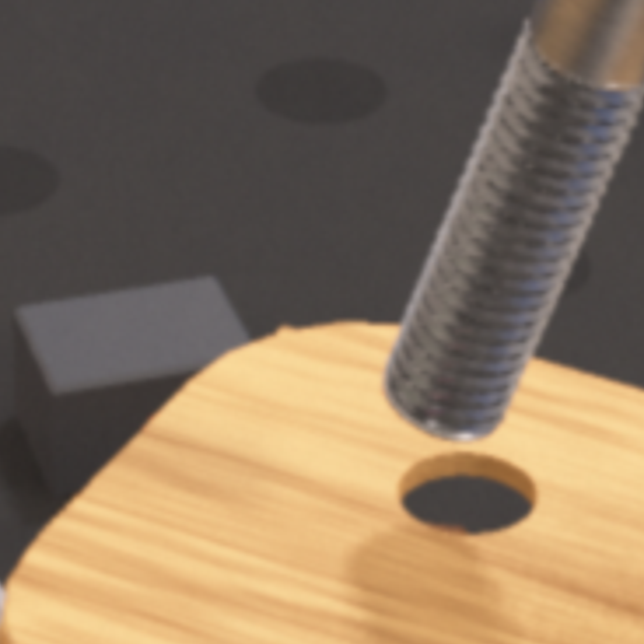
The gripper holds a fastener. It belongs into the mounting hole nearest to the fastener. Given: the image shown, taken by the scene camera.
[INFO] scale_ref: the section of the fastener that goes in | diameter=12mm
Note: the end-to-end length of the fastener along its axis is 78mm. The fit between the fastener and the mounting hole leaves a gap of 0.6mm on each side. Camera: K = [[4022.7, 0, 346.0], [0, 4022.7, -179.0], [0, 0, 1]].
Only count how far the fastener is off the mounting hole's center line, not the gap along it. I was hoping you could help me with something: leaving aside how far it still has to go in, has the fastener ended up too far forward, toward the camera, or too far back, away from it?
forward

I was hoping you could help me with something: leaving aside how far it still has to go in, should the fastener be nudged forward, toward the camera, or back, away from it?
back

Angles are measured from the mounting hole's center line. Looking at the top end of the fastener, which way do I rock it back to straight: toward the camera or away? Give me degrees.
Away from the camera, 5°

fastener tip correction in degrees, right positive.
16

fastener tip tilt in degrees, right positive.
-16

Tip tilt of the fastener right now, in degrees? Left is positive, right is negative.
+16°

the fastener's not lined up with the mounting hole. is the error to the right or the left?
to the left
